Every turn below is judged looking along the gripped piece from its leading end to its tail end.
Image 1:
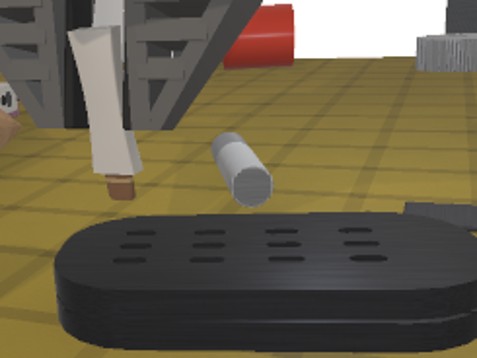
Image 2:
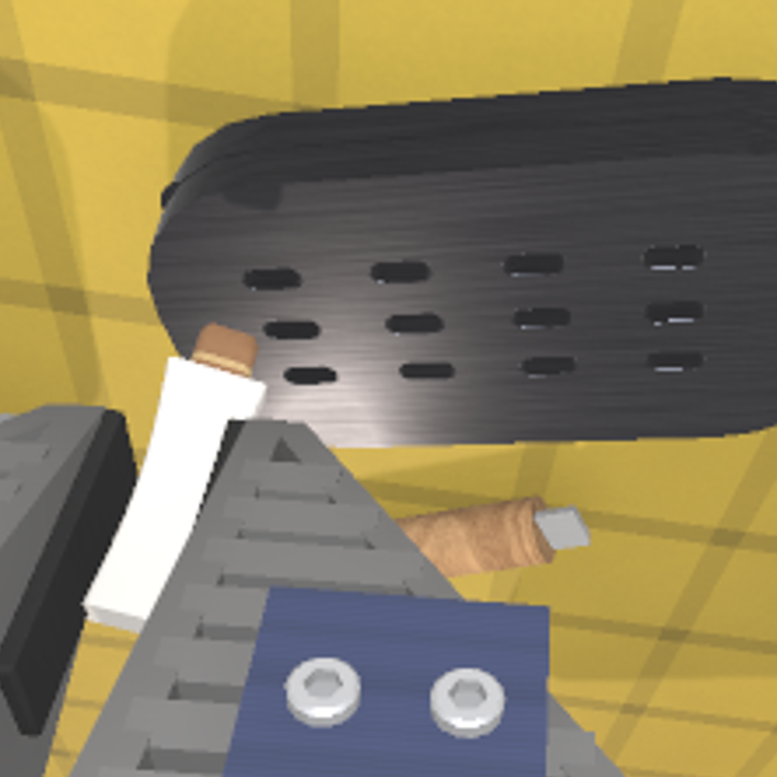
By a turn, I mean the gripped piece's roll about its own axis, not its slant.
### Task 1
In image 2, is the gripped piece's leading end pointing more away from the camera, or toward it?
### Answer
away

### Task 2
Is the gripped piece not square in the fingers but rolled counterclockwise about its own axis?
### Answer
yes

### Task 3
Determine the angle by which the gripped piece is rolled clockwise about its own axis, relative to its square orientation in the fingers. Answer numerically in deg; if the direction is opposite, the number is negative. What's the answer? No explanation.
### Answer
-15
